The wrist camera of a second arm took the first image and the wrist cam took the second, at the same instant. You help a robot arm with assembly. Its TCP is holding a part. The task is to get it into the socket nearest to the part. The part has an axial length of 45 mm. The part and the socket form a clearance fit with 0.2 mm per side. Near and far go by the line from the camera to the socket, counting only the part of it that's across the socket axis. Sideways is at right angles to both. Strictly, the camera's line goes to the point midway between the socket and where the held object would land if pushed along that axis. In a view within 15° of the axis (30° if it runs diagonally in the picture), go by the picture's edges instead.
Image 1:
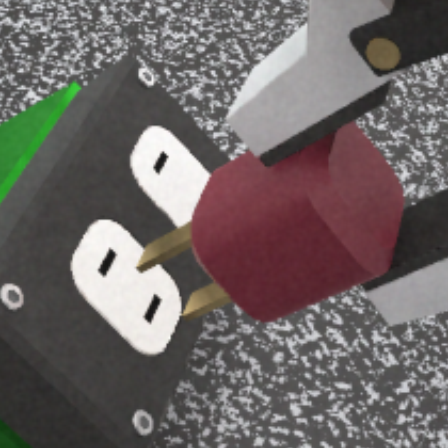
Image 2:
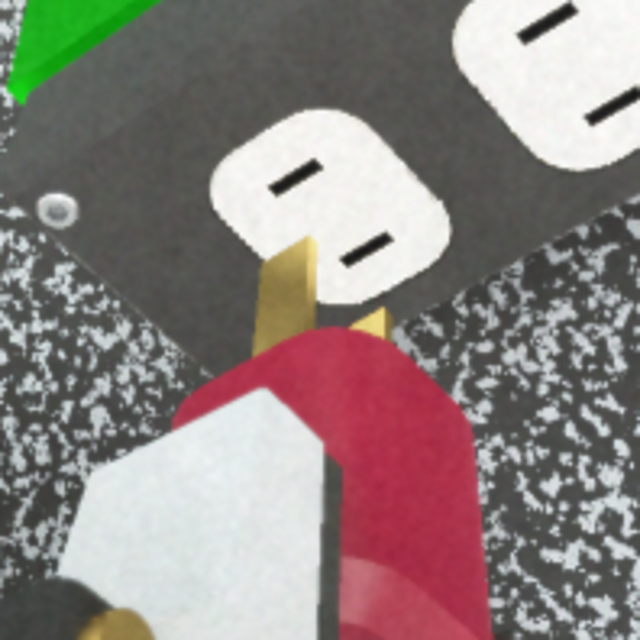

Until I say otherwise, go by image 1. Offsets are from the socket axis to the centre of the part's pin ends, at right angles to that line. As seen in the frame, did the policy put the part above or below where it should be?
Below
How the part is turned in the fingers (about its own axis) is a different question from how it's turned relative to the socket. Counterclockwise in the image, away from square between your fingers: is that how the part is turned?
Yes
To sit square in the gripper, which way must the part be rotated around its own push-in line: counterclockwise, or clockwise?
It must be rotated clockwise, by 3 degrees.
